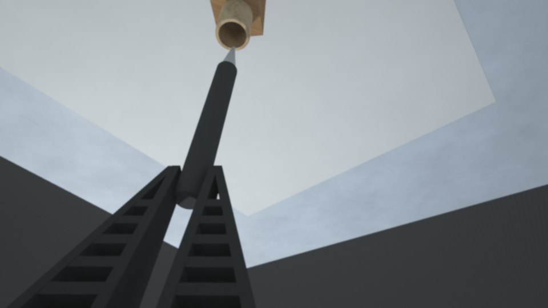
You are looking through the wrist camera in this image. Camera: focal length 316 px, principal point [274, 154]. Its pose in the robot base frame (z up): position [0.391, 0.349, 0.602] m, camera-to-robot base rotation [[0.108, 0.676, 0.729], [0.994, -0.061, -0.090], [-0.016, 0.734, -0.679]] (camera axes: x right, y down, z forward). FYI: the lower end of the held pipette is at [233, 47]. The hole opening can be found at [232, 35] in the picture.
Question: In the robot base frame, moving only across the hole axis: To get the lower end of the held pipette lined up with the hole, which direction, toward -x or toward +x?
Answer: -x
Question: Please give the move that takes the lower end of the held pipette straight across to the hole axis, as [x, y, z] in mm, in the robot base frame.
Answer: [-6.1, 0.6, 0.0]
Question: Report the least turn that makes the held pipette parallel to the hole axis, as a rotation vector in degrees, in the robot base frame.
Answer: [-3, 0, 0]
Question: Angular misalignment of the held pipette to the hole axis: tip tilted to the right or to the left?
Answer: right
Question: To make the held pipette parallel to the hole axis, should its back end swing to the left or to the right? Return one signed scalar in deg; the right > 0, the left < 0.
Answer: +3
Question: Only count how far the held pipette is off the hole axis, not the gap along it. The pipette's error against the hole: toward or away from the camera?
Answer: Away
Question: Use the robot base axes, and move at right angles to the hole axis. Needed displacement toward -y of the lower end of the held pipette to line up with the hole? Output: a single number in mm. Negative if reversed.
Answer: -1
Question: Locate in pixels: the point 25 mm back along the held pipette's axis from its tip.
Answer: [225, 76]
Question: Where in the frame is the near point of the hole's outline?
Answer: [235, 22]
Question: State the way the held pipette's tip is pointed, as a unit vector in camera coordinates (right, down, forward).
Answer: [0.06, -0.73, 0.68]
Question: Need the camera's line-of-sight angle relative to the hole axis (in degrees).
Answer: 28
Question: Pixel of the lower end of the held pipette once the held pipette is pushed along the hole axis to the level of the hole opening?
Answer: [233, 47]
